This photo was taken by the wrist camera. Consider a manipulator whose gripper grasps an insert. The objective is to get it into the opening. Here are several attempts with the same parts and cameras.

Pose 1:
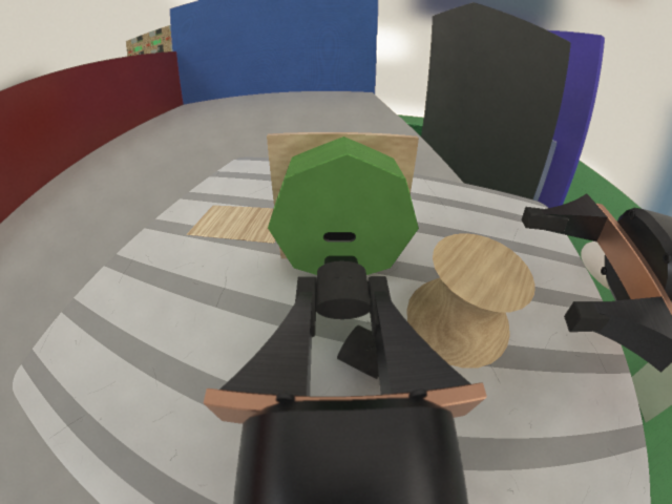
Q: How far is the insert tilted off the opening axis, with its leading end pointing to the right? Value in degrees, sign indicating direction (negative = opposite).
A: 0.0
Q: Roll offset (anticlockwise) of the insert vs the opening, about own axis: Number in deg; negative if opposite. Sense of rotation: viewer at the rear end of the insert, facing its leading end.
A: 0.0
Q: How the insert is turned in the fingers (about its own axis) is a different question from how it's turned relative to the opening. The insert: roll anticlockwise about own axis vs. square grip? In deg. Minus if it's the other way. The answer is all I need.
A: 0.0
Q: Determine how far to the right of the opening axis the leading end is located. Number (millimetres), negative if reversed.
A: 0.0
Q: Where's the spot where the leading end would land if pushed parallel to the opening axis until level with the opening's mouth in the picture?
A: (339,237)

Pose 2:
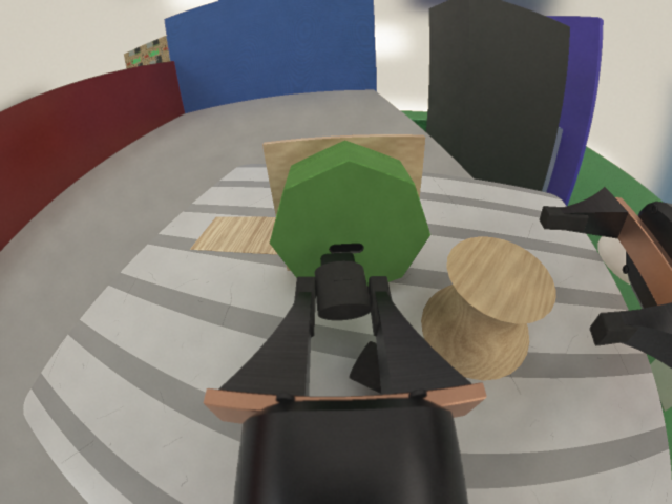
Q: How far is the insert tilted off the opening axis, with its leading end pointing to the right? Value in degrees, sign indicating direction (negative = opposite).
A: -4.2
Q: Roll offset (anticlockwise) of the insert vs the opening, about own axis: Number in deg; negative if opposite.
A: -3.1
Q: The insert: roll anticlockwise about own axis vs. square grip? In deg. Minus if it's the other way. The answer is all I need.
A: +0.3
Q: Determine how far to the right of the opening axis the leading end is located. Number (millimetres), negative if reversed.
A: -4.8
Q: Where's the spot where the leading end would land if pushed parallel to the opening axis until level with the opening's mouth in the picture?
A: (336,247)

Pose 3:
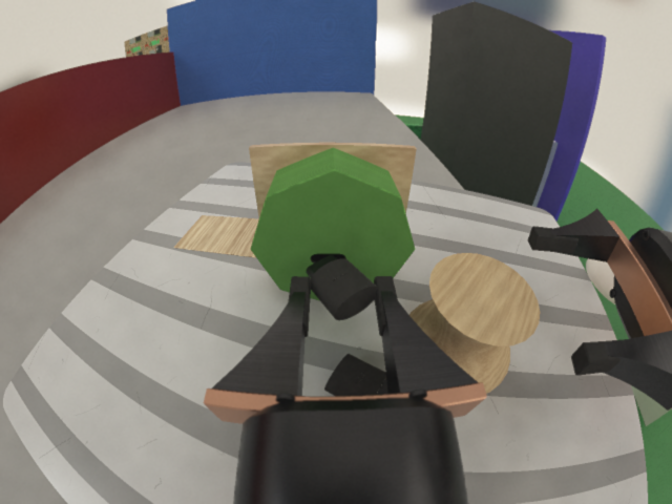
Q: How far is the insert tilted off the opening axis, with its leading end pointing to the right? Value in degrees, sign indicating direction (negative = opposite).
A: -30.7
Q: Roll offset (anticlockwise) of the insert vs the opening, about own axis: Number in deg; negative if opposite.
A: +10.0
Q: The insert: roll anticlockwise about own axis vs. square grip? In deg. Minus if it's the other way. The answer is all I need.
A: +11.3
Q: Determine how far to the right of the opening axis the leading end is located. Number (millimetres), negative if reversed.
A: -4.0
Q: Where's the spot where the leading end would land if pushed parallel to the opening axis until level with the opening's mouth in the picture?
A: (320,258)

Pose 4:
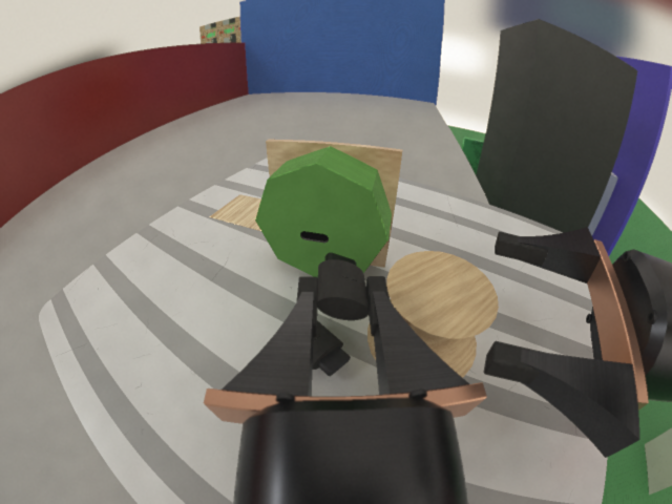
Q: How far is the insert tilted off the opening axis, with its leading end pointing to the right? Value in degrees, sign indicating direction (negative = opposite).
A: -13.7
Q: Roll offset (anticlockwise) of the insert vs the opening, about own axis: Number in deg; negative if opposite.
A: -23.3
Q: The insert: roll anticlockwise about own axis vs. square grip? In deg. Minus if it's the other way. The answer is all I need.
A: -23.3
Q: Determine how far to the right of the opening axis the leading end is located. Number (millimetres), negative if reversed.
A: +17.7
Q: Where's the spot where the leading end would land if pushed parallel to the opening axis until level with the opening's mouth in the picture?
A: (350,229)

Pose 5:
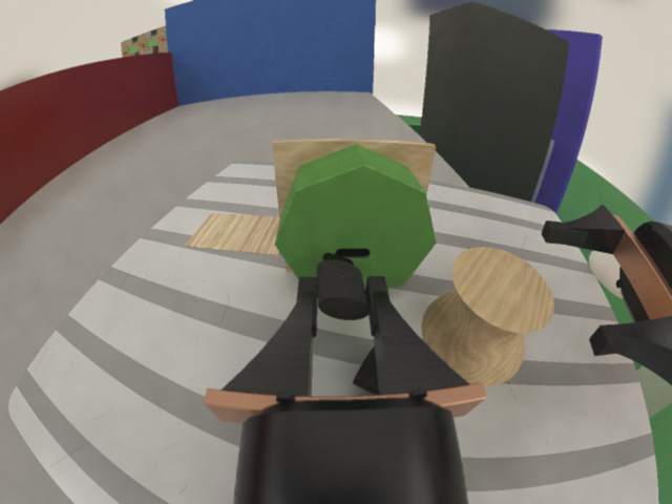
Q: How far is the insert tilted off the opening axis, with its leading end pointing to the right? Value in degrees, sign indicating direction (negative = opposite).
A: -2.4
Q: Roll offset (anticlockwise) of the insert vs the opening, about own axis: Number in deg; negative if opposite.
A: -25.2
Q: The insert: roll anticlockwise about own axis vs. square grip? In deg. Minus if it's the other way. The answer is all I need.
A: -25.2
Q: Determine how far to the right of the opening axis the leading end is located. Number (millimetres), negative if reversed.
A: -7.4
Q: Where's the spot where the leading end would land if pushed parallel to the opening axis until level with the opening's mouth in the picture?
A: (337,253)

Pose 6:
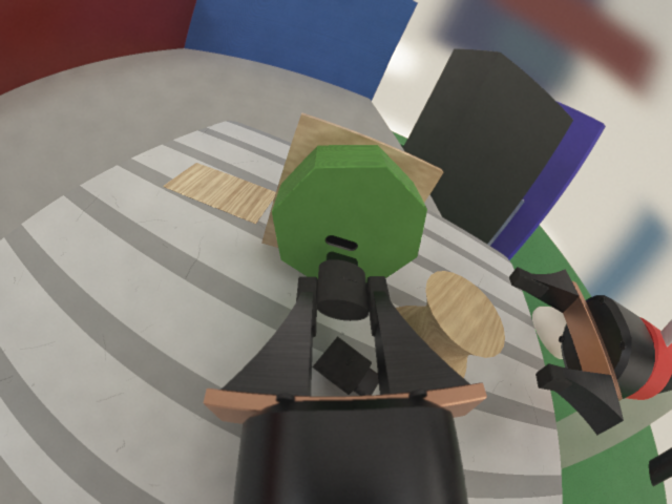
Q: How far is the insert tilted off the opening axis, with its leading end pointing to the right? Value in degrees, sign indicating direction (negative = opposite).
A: +0.9
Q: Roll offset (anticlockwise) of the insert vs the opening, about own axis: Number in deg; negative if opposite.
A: -0.5
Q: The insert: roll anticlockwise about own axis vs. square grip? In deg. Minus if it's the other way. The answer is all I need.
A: -20.8
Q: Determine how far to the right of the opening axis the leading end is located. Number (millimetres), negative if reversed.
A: 0.0
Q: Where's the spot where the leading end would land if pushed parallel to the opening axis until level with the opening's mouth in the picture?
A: (341,243)

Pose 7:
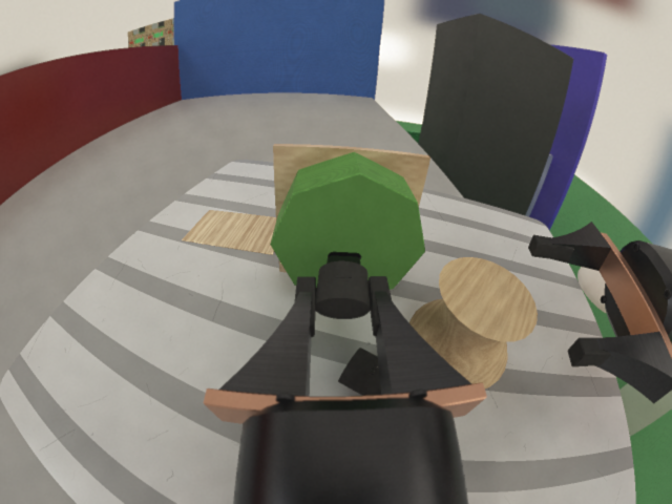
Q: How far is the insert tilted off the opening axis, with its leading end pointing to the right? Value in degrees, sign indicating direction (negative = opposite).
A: +3.6
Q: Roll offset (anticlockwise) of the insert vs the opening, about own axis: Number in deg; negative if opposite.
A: +3.3
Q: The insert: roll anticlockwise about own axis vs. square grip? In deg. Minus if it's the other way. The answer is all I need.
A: 0.0
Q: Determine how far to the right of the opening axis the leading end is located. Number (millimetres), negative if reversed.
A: -0.5
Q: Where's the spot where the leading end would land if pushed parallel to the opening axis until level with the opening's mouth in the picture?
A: (343,249)

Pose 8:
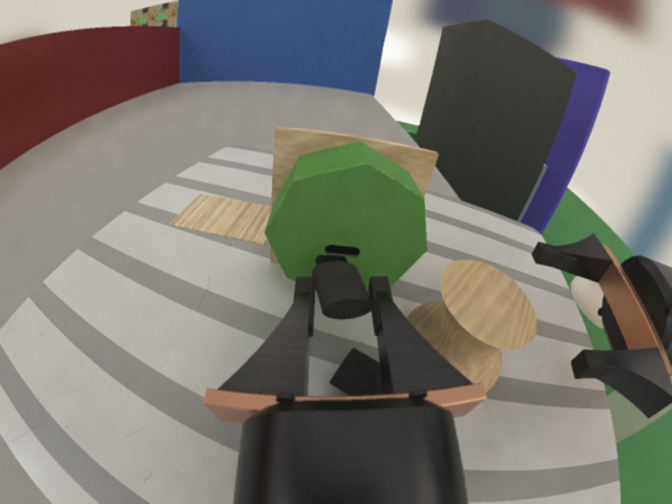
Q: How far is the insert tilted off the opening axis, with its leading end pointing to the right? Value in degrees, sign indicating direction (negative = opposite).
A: -13.0
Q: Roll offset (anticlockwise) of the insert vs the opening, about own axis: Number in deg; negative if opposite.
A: -7.9
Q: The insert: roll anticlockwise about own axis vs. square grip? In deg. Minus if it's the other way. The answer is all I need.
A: -15.9
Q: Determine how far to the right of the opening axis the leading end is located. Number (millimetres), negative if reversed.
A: -5.7
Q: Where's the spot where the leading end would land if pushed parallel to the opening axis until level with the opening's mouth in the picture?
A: (330,253)
